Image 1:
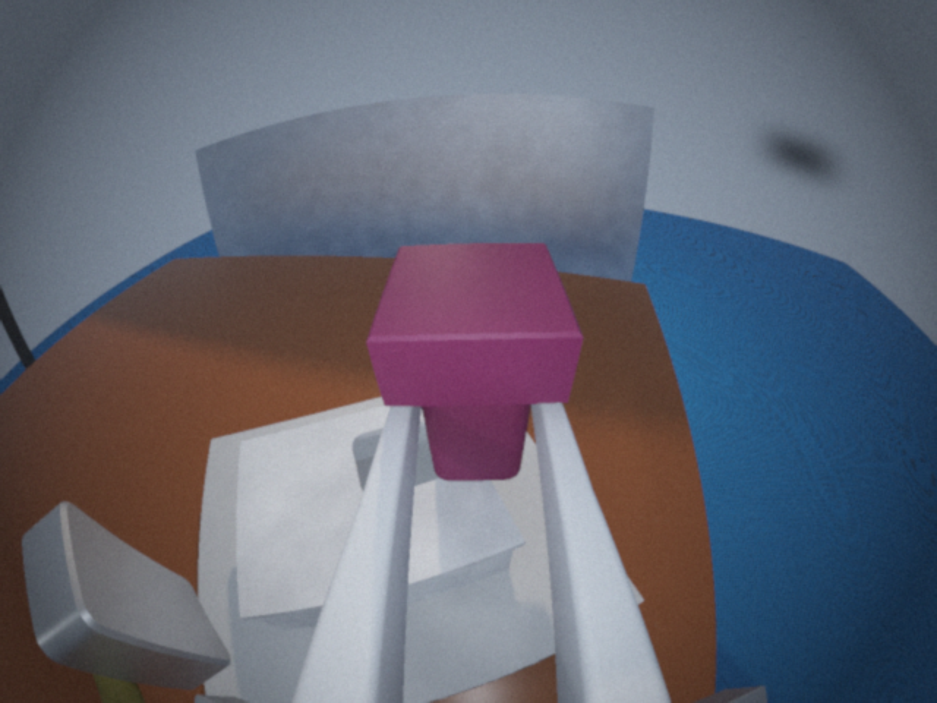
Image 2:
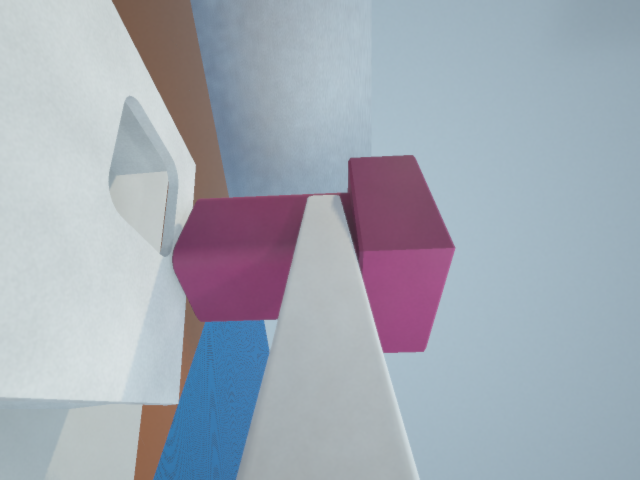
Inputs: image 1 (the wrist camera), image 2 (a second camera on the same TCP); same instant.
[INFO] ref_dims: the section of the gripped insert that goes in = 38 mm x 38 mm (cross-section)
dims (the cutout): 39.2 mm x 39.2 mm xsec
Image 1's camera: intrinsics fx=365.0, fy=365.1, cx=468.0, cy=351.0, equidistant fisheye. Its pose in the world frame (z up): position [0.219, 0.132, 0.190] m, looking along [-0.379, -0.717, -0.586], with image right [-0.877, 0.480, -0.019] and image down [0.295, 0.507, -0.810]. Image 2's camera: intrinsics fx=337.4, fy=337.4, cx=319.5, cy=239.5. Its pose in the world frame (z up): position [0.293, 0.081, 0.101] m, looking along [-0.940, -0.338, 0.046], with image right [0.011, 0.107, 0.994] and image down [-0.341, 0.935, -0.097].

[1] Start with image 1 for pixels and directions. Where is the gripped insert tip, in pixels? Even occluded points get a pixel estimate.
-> (476, 445)
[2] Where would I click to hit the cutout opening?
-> (395, 455)
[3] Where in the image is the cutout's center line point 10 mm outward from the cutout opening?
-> (392, 441)
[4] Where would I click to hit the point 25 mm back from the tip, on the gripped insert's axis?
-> (476, 410)
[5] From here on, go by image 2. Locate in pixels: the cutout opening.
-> (151, 181)
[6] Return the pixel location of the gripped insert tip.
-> (200, 259)
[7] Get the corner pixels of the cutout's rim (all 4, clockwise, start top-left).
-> (128, 83), (180, 171), (170, 264), (103, 199)
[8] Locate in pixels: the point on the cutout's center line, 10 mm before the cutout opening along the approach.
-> (184, 178)
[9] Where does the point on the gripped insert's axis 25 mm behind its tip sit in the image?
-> (263, 257)
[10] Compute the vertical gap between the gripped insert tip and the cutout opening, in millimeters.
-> 4
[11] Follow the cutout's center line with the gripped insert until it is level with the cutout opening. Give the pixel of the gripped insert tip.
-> (189, 260)
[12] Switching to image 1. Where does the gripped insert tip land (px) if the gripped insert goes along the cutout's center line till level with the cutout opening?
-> (476, 450)
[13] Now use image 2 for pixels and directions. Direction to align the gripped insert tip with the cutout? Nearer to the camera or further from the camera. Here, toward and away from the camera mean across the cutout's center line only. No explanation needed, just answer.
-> nearer
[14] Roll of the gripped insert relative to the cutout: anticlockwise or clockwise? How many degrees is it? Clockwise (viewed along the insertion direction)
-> 22° clockwise
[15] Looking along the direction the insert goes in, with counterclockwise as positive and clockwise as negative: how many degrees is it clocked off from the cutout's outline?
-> -22°
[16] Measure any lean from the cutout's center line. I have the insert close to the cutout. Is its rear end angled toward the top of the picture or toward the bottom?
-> Bottom
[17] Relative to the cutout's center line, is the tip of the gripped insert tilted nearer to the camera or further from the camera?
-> further
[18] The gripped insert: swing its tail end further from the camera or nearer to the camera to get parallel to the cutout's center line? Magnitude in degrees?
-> 5° further
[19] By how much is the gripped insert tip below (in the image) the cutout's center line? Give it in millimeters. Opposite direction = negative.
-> +28
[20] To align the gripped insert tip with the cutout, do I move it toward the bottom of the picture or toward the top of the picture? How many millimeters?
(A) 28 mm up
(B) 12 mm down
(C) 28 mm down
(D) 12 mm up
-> A
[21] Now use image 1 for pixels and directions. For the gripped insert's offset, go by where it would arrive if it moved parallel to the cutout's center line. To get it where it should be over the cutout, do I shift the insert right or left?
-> left
